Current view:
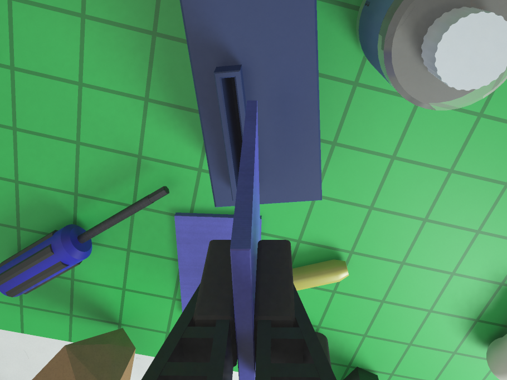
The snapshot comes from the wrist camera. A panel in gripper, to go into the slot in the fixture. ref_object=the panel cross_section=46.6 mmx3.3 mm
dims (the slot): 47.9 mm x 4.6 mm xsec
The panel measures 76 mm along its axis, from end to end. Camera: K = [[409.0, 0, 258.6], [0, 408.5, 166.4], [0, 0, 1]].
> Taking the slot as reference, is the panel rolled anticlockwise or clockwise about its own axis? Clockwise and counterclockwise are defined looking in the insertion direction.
clockwise

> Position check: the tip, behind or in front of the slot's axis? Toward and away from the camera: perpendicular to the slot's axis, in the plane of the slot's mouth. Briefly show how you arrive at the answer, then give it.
Tip at x=254, y=164, slot at x=235, y=141
Gap along the axis ≈ 12.4 mm
Pushed straight in, it lands at x=255, y=149
Its miss has a component of 5.7 px away from the viewer
Scale that way ≈ 2.42 px/mm
Offset = 5.7 / 2.42 = 2.4 mm
Final answer: behind

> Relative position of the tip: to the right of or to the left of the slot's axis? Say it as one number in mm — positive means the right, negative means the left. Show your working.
Tip at x=254, y=164, slot at x=235, y=141
Gap along the axis ≈ 12.4 mm
Pushed straight in, it lands at x=255, y=149
Its miss has a component of 20.1 px to the right
Scale that way ≈ 2.66 px/mm
Offset = 20.1 / 2.66 = 7.6 mm
Final answer: 7.6

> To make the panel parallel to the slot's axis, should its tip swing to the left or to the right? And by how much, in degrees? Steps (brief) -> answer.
Tip at x=254, y=164
50 mm back along its center line: x=249, y=257
If it were straight, that would be at x=247, y=257
The difference has a component of 2.7 px to the right
At about 4.12 px/mm, that's 2.7 / 4.12 = 0.7 mm
Its rear end leans asin(0.7 / 50) = 1° that way, so its tip points to the left
Final answer: 1 deg right
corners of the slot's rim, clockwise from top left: x=221, y=78, x=234, y=77, x=248, y=195, x=237, y=195
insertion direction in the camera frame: [0.02, -0.46, 0.89]
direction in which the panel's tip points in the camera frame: [0.01, -0.46, 0.89]
